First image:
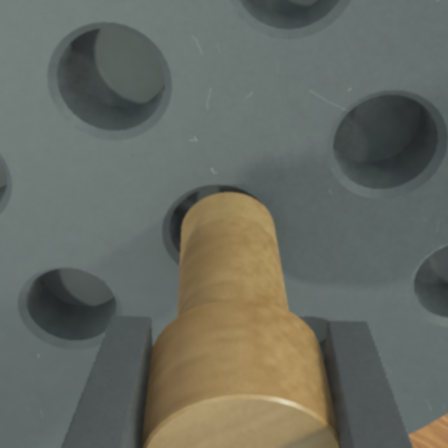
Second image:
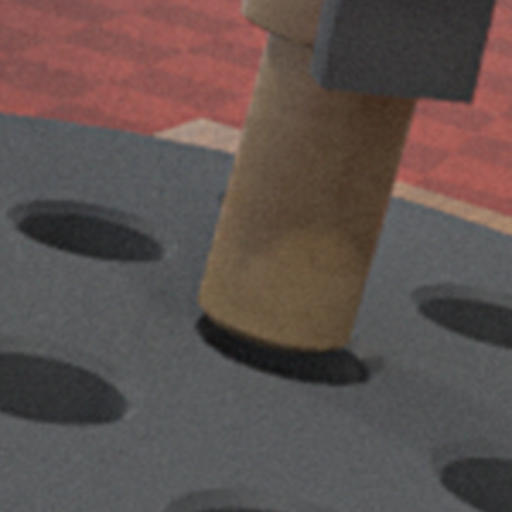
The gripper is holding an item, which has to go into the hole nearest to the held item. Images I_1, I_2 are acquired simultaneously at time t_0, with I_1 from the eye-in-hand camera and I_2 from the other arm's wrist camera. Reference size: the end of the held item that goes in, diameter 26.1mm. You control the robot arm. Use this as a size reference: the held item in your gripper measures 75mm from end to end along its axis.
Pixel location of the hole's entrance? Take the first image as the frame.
(217, 233)
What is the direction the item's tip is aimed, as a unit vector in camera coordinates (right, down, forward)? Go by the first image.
[-0.02, -0.48, 0.88]
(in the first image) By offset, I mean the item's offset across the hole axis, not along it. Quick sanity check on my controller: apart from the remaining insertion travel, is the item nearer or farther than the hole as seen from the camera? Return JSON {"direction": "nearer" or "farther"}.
{"direction": "nearer"}
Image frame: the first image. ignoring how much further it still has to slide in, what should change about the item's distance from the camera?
make it farther
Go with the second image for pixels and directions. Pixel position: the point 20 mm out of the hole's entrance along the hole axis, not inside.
(316, 232)
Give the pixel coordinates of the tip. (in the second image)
(271, 326)
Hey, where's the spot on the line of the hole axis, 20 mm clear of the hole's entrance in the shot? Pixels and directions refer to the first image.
(216, 275)
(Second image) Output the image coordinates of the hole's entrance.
(289, 344)
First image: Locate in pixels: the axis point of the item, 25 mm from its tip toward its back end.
(231, 286)
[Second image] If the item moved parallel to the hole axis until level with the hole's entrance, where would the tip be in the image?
(269, 335)
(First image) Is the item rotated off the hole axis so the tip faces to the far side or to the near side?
near side
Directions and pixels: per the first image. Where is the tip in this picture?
(227, 228)
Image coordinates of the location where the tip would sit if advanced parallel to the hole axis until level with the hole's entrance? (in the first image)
(227, 225)
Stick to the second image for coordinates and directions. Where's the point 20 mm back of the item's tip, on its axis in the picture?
(302, 214)
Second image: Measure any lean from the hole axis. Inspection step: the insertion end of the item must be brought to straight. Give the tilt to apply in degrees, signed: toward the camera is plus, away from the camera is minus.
-3°
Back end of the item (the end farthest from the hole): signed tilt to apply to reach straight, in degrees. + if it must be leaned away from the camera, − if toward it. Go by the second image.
-3°
